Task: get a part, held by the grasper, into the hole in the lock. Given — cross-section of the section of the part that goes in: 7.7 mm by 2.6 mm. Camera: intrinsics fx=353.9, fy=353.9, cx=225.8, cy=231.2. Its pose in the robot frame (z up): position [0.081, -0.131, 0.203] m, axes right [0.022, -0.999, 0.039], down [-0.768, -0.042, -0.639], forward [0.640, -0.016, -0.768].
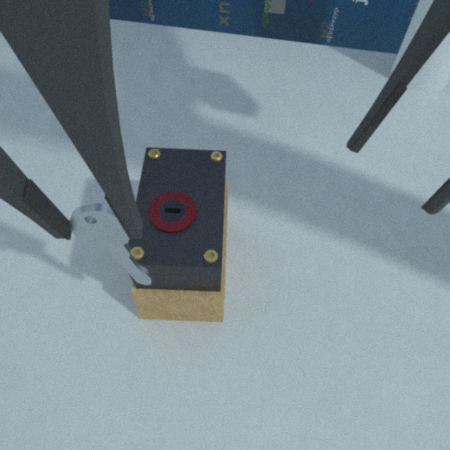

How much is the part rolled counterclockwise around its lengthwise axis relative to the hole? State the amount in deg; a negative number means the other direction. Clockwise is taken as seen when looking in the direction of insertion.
+3
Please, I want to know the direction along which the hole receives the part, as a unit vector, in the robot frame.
[0.16, 0.00, -0.99]
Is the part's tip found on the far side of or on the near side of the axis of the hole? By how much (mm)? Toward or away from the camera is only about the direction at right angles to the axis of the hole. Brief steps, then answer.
Tip at [148, 282], hole at [172, 210]
Gap along the axis ≈ 1.7 mm
Pushed straight in, it lands at [149, 283]
Its miss has a component of 64.8 px to the near side
Scale that way ≈ 1.82 px/mm
Offset = 64.8 / 1.82 = 35.6 mm
Answer: near side, 35.6 mm
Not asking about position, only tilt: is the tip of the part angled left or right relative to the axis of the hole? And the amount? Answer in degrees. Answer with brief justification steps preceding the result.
Tip at [148, 282]
30 mm back along its center line: [114, 242]
If it were straight, that would be at [136, 251]
The difference has a component of 20.1 px left
At about 2.73 px/mm, that's 20.1 / 2.73 = 7.4 mm
Its rear end leans asin(7.4 / 30) = 14° that way, so its tip points right
Answer: right, 14 deg
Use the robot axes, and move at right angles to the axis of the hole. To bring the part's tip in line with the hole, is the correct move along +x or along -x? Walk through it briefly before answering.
Move right ≈ 19.2 mm, along [0.33, -0.94, 0.05]
Move to the far side ≈ 35.6 mm, along [0.93, 0.33, 0.15]
x: 19.2 × 0.33 + 35.6 × 0.93 = 39.4 mm
Answer: +x
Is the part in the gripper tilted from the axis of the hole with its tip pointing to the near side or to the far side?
near side
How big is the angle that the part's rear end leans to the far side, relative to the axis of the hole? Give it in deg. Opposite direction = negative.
+15
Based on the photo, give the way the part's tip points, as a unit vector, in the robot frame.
[0.01, -0.31, -0.95]
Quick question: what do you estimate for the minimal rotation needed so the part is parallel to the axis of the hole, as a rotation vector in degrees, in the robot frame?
[18, -9, 3]
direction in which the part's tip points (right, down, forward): [0.28, 0.61, 0.74]
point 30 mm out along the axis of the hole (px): [166, 172]
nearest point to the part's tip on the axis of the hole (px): [172, 208]
